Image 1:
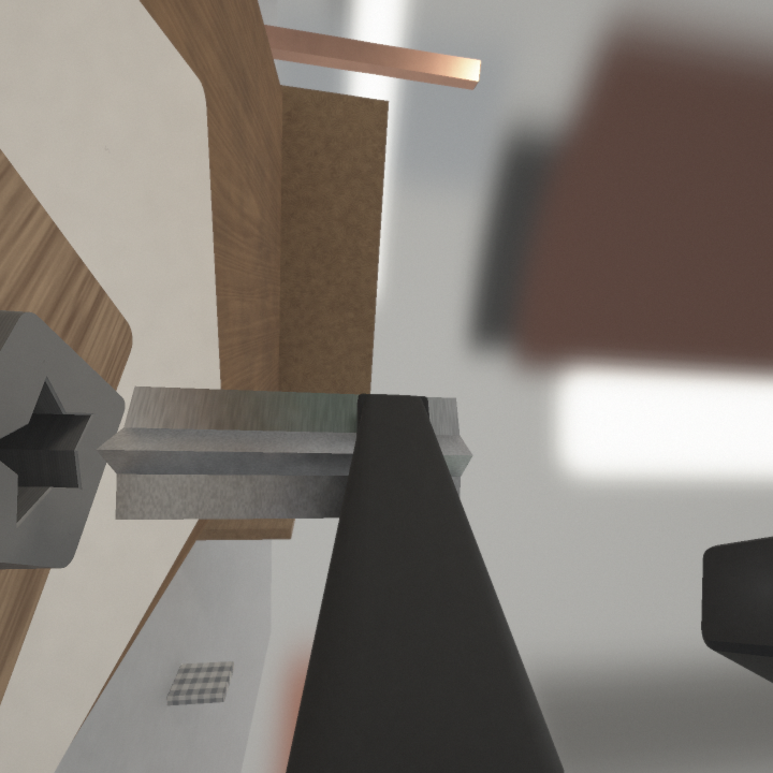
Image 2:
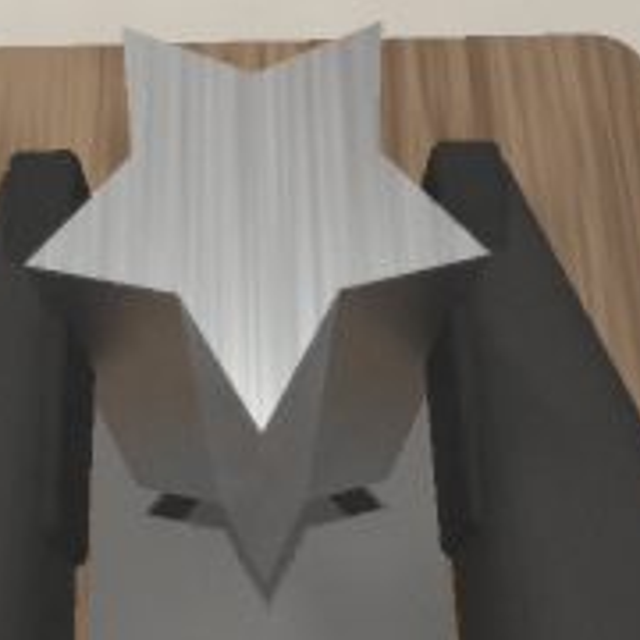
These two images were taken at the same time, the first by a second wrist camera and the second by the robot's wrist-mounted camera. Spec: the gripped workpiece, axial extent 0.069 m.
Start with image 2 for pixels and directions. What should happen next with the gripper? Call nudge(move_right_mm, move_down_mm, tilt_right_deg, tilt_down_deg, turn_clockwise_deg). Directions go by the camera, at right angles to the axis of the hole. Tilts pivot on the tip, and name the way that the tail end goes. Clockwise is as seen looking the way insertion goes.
nudge(0.3, 0.0, 0, 0, 0)
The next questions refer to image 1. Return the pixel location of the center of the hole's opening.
(50, 449)
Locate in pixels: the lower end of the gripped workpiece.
(136, 451)
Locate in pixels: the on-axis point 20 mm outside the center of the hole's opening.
(154, 451)
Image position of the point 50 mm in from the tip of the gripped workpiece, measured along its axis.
(371, 454)
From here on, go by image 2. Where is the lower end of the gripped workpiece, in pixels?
(261, 441)
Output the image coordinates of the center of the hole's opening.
(264, 470)
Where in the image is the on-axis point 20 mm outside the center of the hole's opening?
(264, 434)
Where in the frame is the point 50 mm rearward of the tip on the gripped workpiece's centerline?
(258, 293)
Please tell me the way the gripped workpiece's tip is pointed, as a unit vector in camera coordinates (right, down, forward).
[0.00, 0.49, 0.87]
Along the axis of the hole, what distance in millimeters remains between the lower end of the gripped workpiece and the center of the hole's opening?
16.6 mm
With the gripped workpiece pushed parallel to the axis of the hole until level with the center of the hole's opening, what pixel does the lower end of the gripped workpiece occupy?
(262, 470)
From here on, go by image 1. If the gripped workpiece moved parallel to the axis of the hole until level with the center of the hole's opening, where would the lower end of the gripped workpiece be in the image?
(49, 449)
